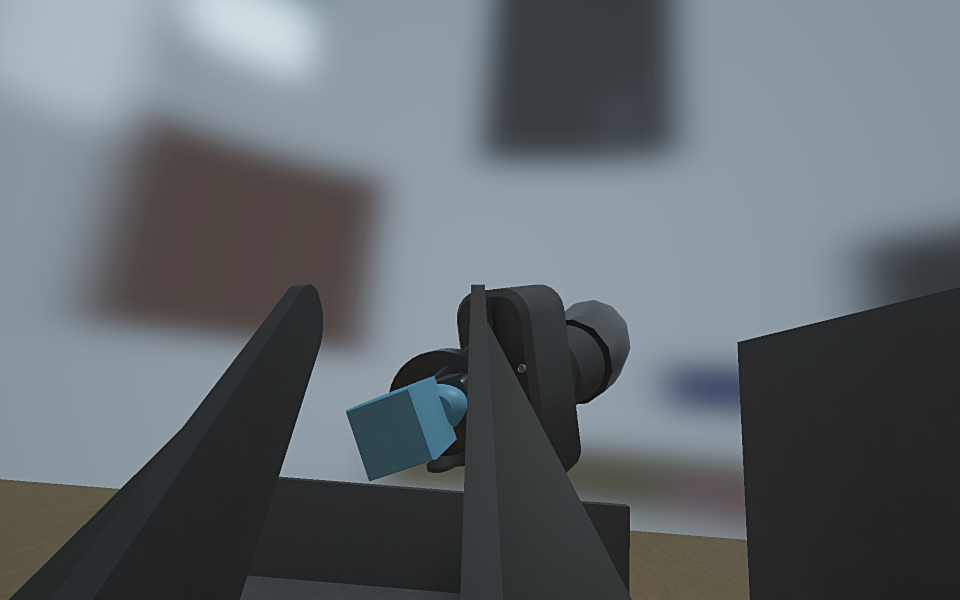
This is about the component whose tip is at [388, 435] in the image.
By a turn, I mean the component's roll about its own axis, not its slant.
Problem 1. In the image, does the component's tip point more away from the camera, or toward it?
Toward
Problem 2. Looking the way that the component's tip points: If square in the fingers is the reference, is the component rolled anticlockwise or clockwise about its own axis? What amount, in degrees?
15 degrees clockwise
